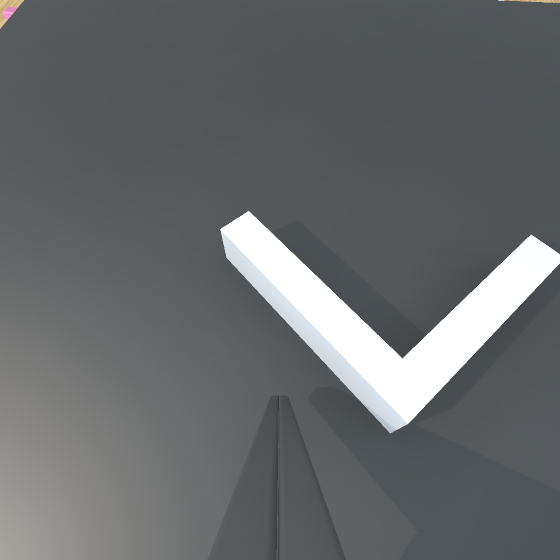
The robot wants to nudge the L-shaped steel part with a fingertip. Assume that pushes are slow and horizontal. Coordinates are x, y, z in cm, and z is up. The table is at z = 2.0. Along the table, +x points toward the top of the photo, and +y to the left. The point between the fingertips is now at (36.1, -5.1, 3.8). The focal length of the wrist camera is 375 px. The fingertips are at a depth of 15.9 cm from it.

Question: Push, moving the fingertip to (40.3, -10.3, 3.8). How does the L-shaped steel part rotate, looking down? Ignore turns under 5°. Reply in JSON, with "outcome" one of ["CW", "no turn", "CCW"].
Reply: {"outcome": "no turn"}

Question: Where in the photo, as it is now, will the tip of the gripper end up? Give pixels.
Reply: (385, 311)

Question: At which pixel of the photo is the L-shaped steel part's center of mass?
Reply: (386, 314)

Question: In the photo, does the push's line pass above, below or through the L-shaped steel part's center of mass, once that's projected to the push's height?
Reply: Through it

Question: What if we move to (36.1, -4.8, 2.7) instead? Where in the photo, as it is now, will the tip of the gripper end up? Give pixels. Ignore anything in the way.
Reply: (272, 405)

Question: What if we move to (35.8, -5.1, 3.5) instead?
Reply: (279, 409)
